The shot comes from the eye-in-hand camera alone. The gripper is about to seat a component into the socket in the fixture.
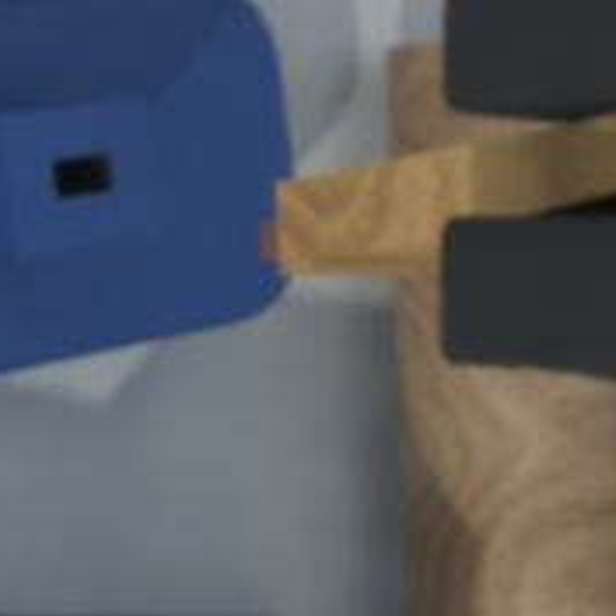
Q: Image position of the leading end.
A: (286, 242)

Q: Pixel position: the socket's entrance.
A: (82, 175)

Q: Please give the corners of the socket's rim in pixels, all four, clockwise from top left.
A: (50, 160), (108, 151), (114, 190), (56, 200)

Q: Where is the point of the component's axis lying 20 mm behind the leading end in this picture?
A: (442, 206)

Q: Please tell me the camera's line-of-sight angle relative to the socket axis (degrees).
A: 27

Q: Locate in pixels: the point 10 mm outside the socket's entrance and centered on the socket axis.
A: (141, 174)

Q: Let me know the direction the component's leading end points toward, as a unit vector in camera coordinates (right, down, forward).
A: [-0.62, 0.10, 0.78]

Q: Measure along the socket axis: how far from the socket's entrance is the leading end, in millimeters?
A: 28 mm

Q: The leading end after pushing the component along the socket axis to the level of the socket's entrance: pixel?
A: (108, 237)

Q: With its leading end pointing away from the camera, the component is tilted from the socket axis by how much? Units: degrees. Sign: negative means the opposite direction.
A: 2

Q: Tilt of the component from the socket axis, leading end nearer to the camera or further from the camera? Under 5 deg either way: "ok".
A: ok

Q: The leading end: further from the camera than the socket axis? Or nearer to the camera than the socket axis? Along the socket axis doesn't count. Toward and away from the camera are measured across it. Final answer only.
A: Further

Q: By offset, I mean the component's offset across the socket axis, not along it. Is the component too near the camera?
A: No

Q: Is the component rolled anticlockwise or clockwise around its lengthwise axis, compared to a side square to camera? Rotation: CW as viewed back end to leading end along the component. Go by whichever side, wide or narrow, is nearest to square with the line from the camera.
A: Clockwise

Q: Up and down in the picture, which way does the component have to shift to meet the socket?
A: Up

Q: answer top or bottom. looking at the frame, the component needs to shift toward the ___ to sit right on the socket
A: top

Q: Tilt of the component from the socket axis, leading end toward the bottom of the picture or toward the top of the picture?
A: Down

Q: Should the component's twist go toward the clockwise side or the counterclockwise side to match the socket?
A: counterclockwise

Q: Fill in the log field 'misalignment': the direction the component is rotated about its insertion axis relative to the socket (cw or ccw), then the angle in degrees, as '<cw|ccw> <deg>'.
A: cw 11
